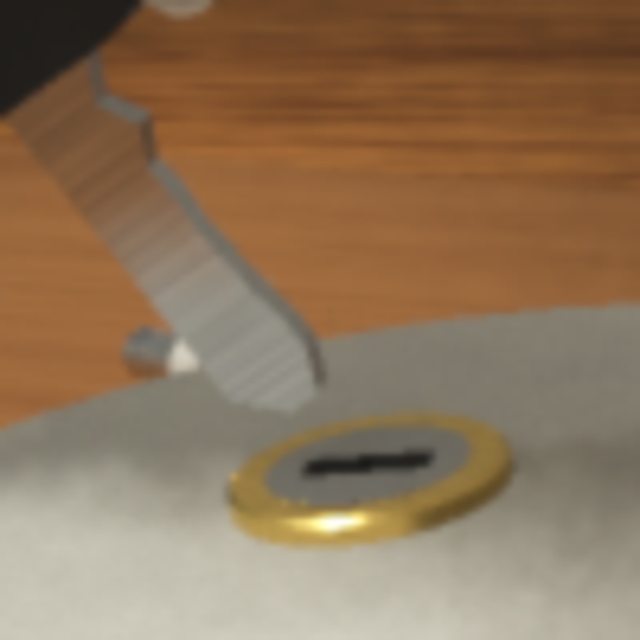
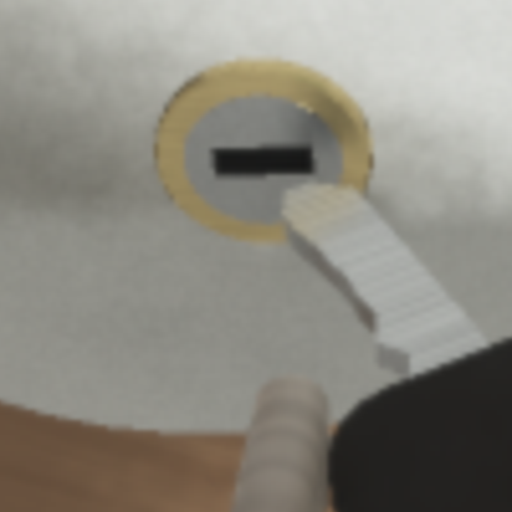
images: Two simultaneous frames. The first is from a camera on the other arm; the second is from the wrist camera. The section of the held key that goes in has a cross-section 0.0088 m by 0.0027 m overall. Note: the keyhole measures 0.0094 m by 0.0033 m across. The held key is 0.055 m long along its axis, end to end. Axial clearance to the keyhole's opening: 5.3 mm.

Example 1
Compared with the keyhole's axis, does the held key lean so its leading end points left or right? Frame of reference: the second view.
left
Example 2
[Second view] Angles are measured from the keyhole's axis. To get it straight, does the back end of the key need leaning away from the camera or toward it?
Away from the camera
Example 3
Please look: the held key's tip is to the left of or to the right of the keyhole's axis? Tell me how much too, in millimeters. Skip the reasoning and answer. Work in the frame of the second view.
right, 3.6 mm
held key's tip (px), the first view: [307, 395]
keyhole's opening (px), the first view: [367, 464]
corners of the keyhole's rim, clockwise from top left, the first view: [308, 460], [436, 451], [427, 468], [298, 477]
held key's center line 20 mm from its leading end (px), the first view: [130, 170]
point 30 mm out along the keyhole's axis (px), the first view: [298, 54]
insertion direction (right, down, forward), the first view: [0.13, 0.94, 0.32]
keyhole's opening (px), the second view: [263, 160]
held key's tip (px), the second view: [298, 199]
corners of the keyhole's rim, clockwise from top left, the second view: [210, 148], [312, 144], [315, 172], [215, 177]
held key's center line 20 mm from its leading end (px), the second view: [399, 323]
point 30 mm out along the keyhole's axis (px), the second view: [227, 388]
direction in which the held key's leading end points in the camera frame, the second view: [-0.49, -0.43, 0.76]
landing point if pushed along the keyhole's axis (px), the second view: [302, 163]
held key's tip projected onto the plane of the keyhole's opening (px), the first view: [320, 465]
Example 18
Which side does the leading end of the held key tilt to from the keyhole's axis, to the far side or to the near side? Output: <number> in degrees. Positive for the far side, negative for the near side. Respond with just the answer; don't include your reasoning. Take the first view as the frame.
-8
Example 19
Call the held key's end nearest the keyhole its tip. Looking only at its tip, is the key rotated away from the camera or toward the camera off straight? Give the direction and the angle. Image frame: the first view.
Toward the camera, 8°
